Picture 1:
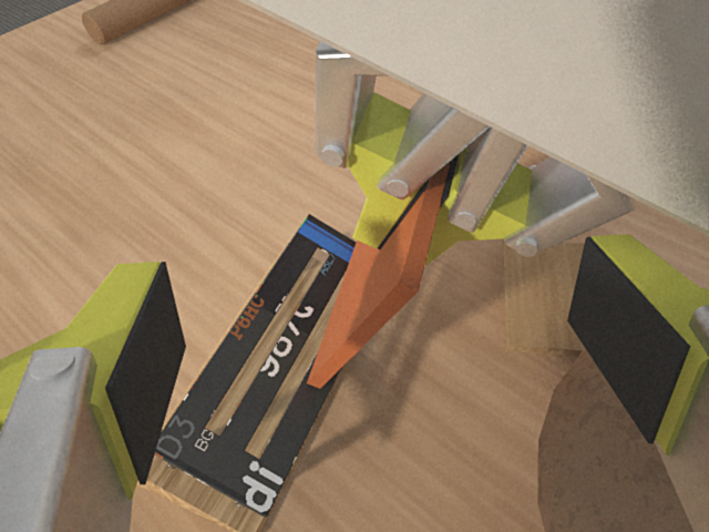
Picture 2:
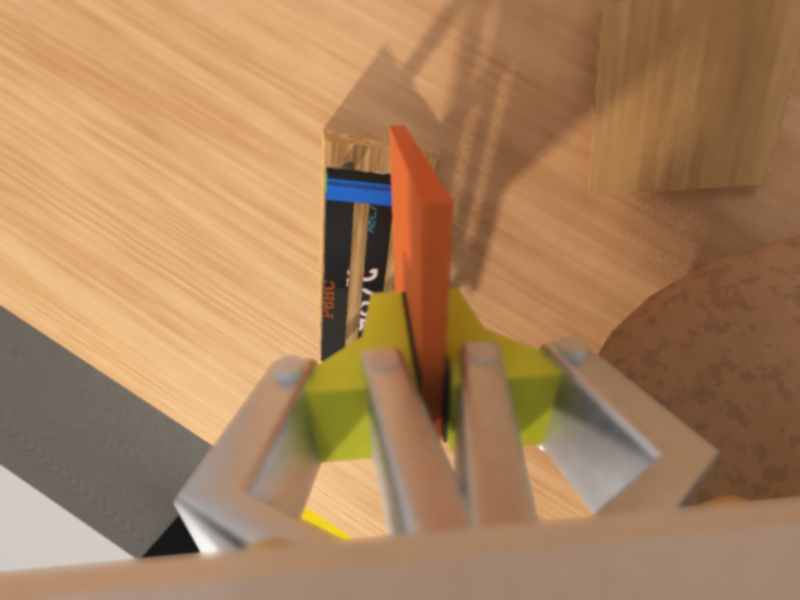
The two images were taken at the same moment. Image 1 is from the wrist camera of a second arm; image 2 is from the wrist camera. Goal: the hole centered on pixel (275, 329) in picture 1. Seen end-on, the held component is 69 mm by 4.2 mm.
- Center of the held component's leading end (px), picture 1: (346, 289)
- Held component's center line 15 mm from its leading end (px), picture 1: (361, 269)
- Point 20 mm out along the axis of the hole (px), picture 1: (290, 302)
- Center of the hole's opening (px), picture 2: (354, 299)
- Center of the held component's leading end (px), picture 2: (399, 240)
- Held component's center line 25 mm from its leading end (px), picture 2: (407, 277)
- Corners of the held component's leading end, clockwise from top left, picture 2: (389, 125), (404, 125), (407, 326), (395, 327)
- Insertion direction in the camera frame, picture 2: [-0.08, -0.52, 0.85]
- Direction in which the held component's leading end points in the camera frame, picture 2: [-0.08, -0.53, 0.85]
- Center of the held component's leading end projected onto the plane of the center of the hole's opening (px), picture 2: (399, 239)
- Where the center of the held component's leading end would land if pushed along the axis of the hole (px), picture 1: (345, 291)
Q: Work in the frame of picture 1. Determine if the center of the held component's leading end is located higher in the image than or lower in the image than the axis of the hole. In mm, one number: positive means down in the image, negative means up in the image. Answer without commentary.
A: -16.4
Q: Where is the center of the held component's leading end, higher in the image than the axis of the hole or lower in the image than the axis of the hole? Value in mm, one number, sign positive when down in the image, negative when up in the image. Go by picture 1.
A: -16.4
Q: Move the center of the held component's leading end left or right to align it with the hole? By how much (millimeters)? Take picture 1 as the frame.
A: 21.9 mm left
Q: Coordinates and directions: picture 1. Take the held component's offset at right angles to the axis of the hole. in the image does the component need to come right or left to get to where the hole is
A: left
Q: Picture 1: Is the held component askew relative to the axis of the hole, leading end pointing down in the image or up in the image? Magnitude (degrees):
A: 0°
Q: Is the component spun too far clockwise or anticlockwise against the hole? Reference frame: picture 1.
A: anticlockwise
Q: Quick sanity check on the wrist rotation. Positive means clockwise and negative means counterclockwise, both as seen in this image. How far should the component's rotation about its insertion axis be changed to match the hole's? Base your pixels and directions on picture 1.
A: 9°
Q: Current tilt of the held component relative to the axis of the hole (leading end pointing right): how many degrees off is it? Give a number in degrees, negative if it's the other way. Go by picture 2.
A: 0
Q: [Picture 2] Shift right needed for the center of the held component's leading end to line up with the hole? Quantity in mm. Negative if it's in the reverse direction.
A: -16.4
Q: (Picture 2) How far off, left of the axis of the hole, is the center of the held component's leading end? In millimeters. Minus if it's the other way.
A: -16.4
